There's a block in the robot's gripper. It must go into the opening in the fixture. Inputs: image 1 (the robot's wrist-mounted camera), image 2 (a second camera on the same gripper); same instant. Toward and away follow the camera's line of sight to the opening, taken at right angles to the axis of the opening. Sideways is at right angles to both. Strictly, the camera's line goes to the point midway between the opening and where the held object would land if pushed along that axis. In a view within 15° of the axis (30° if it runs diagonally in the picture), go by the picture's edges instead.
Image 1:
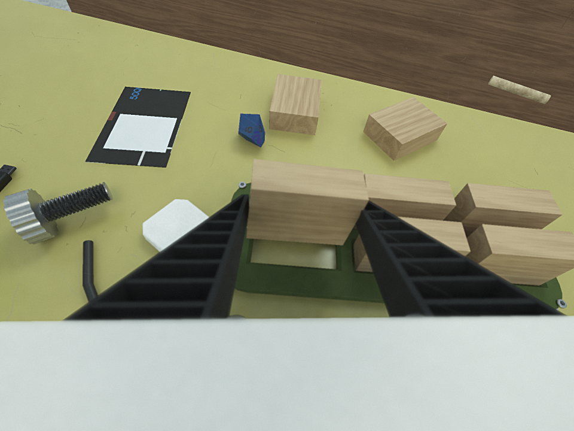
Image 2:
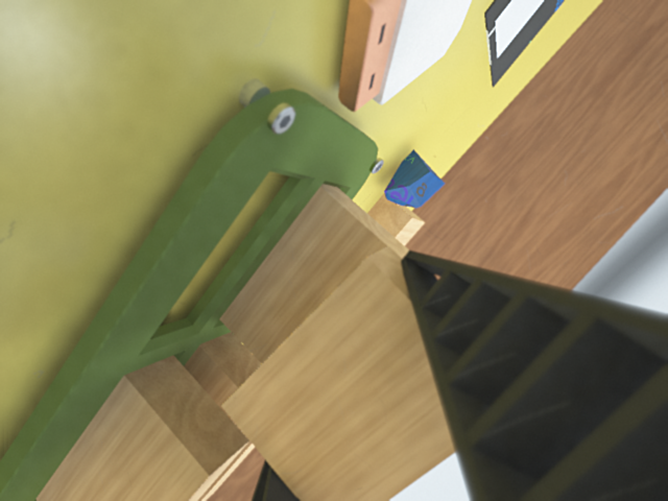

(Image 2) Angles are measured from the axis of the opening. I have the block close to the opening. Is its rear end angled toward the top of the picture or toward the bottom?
Bottom

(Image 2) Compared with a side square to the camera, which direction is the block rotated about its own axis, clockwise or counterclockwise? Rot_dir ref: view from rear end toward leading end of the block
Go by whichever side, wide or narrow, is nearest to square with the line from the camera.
Counterclockwise

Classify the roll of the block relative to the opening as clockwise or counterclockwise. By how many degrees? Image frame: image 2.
3.5° counterclockwise

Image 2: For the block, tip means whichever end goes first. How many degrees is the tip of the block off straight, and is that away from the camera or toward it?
4.4°, toward the camera

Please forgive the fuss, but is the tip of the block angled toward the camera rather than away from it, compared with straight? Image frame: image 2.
Yes
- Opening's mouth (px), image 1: (294, 250)
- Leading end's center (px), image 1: (295, 227)
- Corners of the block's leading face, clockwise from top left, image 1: (248, 210), (339, 218), (342, 245), (246, 238)
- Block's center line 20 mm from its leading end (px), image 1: (302, 203)
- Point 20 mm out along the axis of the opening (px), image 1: (298, 232)
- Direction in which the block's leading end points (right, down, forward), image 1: [-0.16, 0.59, 0.79]
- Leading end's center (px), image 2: (304, 325)
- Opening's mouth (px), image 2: (229, 264)
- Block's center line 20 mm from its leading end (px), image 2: (366, 394)
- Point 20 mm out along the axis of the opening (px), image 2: (288, 324)
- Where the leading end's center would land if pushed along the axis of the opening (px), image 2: (236, 257)
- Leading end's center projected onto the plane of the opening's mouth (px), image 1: (291, 248)

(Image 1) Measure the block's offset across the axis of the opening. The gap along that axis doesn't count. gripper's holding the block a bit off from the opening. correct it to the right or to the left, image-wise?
to the right

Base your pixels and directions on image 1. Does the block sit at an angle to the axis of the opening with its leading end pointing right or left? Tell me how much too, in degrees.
4.3° left

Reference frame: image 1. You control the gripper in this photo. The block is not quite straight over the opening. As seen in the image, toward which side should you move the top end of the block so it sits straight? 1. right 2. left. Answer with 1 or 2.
2
